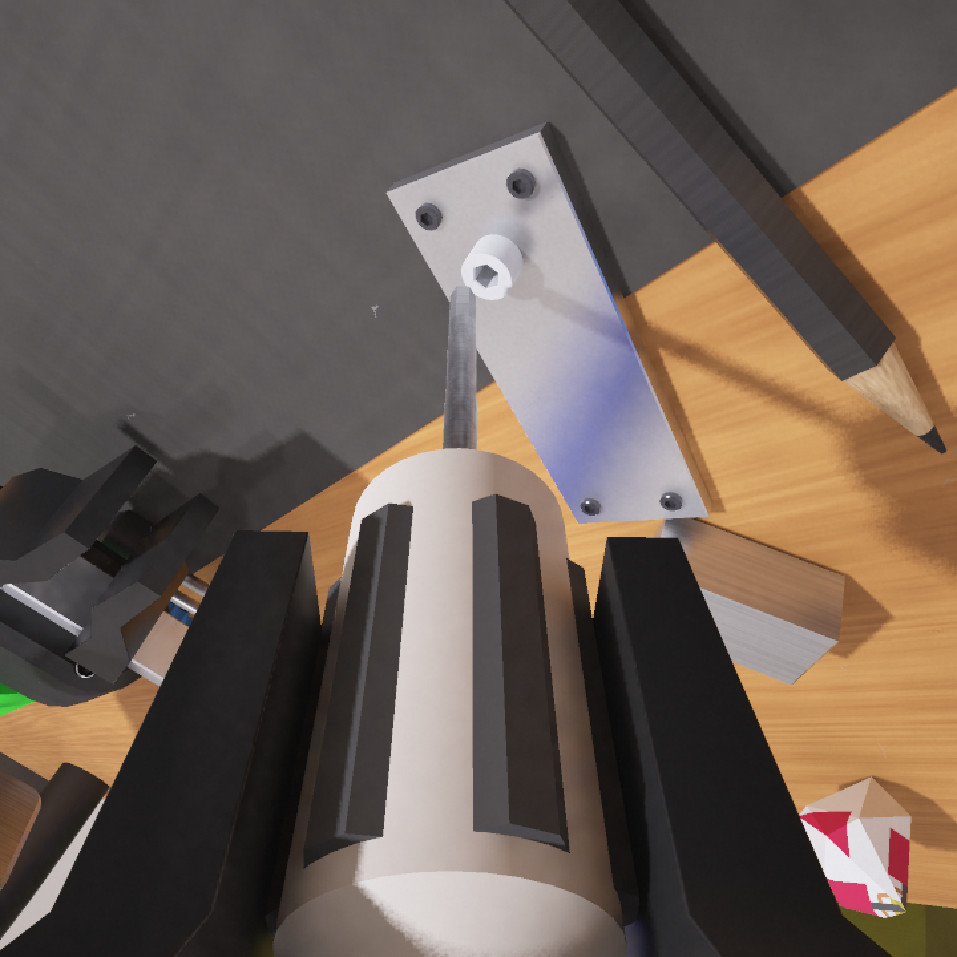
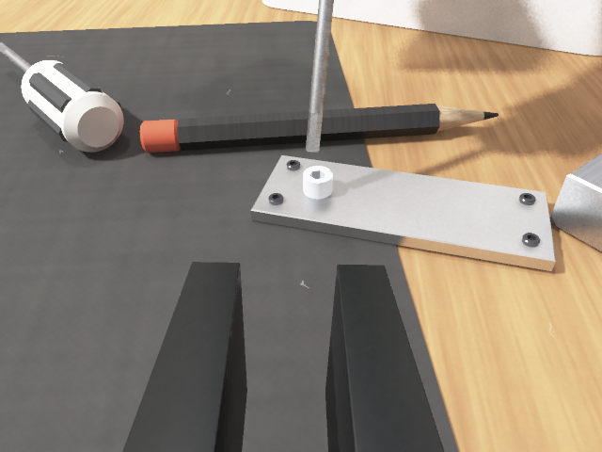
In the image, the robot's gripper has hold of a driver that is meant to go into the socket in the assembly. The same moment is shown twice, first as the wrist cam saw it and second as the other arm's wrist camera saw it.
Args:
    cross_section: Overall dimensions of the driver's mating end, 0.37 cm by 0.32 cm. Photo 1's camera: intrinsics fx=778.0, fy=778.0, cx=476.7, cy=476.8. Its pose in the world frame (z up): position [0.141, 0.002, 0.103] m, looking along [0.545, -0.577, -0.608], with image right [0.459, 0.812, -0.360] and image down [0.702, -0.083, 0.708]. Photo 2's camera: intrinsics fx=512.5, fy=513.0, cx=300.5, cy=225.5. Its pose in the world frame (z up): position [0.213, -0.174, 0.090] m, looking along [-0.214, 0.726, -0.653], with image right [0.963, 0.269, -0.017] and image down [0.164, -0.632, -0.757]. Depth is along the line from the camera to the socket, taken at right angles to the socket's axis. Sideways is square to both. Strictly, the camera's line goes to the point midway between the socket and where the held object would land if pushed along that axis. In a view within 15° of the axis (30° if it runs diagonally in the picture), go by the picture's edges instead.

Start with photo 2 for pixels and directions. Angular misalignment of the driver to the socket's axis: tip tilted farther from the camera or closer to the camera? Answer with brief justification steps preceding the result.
If it were straight, the driver would be seen about 58° from end-on
It's seen about 82° from end-on
Its tail end leans 82 - 58 = 24° farther from the camera, so its tip points closer to the camera
Final answer: Closer
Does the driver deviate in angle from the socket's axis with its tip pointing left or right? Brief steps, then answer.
Tip at (312, 151)
30 mm back along its center line: (323, 30)
If it were straight, that would be at (311, 38)
The difference has a component of 11.9 px right
At about 4.22 px/mm, that's 11.9 / 4.22 = 2.8 mm
Its tail end leans asin(2.8 / 30) = 5° that way, so its tip points left
Final answer: Left
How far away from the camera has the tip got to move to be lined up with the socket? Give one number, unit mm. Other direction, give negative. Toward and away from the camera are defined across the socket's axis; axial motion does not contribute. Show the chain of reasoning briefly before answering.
Photo 2: tip at (312, 151), socket at (317, 174)
Photo 1: tip at (462, 295), socket at (486, 277)
Let g be the gap along the axis, d the offset away from photo 2's camera, and s the offset to the right in photo 2
s ≈ -1.6 mm
In photo 2 it looks 6.0 mm out along the axis: 0.82 g + 0.57 d = 6.0
In photo 1 it looks 4.0 mm out along the axis: 0.64 g - 0.72 d + 0.26 s = 4.0
Solving: g = 7.2 mm, d = 0.2 mm
Final answer: -0.2
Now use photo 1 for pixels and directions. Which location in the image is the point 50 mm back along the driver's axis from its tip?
(458, 517)
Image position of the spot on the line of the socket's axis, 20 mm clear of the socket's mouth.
(434, 358)
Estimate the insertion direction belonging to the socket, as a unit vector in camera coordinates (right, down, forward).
[0.36, -0.71, 0.61]
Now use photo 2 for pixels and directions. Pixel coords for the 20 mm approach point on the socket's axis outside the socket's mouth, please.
(318, 107)
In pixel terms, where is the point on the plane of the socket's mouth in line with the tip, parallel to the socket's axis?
(312, 173)
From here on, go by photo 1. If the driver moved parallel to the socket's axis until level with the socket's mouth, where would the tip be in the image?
(480, 268)
